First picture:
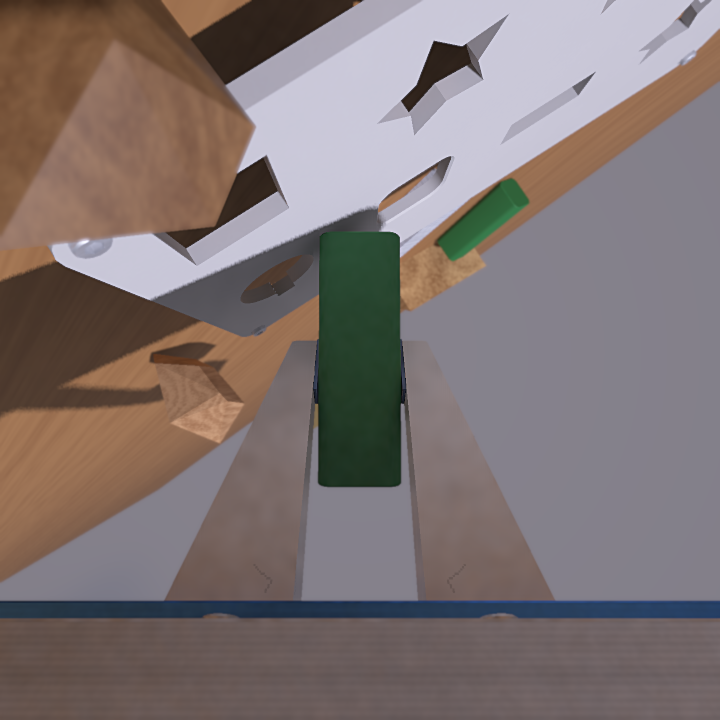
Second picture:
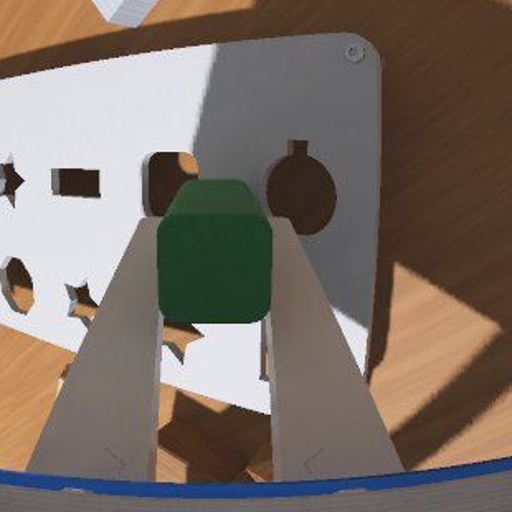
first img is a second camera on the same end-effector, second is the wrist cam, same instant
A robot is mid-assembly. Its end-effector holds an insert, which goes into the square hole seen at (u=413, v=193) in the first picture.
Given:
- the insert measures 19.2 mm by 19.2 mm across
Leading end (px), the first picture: (359, 243)
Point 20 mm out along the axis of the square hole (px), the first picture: (455, 255)
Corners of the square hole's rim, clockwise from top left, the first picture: (380, 199), (456, 151), (441, 189), (377, 229)
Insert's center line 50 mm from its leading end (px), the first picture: (359, 445)
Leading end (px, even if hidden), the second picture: (214, 213)
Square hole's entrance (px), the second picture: (167, 187)
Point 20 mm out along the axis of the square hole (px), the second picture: (123, 194)
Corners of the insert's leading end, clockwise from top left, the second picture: (181, 180), (248, 180), (247, 246), (182, 246)
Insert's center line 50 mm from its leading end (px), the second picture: (214, 258)
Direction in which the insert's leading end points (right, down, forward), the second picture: [0.00, -0.20, 0.98]
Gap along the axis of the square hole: 0.005 m
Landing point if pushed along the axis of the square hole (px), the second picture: (224, 211)
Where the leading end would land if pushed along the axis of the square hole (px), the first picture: (348, 226)
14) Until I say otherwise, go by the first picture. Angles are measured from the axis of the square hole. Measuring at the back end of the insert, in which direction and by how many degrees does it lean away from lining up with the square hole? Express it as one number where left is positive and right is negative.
+32°
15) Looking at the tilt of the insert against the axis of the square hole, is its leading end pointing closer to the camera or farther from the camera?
Farther
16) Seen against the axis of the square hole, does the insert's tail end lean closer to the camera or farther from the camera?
Closer
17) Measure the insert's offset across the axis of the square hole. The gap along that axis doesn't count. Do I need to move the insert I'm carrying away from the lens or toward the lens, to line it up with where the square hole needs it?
I need to move it away from the lens.
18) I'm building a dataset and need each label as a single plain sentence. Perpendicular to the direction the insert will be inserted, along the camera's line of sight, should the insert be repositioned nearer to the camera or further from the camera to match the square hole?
It should be repositioned further from the camera.
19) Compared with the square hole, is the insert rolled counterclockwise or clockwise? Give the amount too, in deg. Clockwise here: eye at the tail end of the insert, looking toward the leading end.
Clockwise, 1 deg
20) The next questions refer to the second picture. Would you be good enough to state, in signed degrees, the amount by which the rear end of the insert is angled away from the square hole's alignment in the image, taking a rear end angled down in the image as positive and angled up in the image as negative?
+7°
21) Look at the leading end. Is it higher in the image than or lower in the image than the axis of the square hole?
Lower
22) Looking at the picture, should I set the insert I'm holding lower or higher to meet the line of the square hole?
higher
